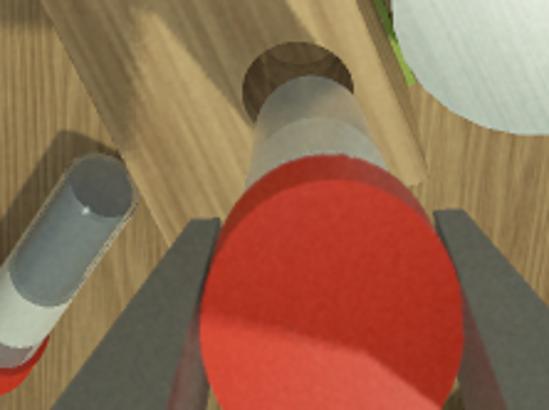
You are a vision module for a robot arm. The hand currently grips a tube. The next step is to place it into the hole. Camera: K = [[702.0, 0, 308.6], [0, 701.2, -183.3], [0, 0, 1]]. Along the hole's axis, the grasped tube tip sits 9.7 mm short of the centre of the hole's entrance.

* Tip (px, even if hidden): (310, 133)
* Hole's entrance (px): (297, 92)
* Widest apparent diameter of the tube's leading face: 107 px
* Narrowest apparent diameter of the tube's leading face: 100 px
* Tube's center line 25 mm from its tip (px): (315, 172)
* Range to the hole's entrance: 16.8 cm
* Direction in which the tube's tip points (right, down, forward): [-0.03, 0.17, 0.98]
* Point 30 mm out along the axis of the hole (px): (296, 190)
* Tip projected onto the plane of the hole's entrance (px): (310, 105)
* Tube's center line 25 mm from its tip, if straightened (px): (311, 224)
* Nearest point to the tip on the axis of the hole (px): (297, 120)
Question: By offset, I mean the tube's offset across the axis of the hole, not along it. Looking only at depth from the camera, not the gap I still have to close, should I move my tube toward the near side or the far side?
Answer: Toward the near side.
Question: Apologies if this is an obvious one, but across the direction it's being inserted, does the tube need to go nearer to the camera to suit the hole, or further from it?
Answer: nearer
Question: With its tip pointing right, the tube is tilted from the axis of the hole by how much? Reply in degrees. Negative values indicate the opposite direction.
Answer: -1
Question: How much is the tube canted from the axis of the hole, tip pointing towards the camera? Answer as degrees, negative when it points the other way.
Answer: -21
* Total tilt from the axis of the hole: 21°
